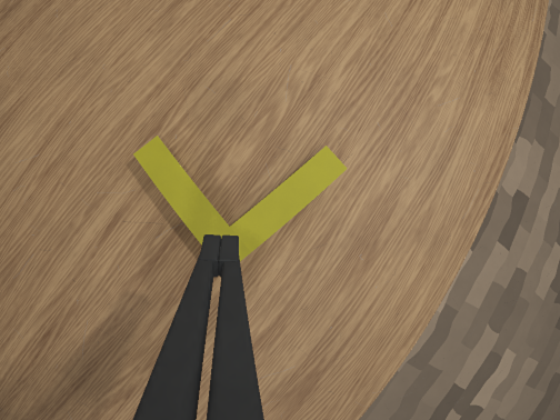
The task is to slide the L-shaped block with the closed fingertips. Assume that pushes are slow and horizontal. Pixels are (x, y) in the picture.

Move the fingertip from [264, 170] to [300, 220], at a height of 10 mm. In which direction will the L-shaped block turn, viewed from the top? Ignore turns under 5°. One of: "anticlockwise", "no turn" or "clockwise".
clockwise
